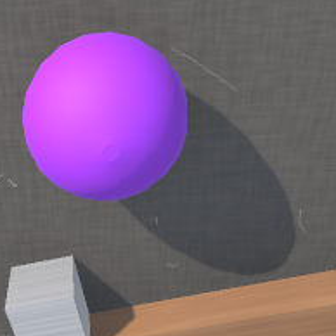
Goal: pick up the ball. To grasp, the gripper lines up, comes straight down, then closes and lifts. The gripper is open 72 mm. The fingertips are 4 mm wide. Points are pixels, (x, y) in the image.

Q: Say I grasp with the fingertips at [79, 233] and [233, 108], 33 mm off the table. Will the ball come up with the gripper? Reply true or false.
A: false
